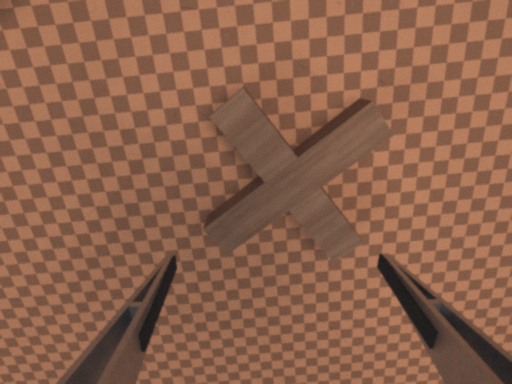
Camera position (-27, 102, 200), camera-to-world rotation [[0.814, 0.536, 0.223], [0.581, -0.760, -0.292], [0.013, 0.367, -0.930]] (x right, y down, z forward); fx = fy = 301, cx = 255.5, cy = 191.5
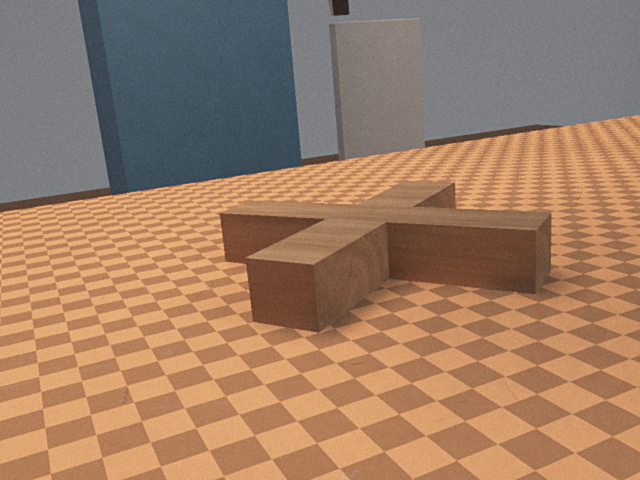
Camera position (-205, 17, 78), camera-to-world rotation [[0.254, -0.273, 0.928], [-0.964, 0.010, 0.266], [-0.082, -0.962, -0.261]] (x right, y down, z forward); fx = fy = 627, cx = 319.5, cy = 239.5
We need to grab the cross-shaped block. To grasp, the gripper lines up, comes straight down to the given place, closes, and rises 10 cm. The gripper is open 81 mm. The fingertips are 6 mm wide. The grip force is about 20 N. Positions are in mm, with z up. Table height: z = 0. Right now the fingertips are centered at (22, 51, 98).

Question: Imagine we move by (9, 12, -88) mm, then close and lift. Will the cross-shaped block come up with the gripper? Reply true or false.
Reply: true

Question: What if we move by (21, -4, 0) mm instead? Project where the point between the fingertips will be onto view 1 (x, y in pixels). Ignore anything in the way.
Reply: (311, 291)

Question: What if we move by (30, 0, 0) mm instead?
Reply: (334, 295)

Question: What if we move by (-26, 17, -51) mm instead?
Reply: (249, 158)

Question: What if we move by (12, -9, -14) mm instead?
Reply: (284, 269)

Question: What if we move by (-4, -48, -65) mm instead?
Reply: (220, 251)

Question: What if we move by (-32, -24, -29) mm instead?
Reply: (191, 229)

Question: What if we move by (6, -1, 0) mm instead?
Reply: (288, 270)

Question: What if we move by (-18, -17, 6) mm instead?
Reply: (214, 278)
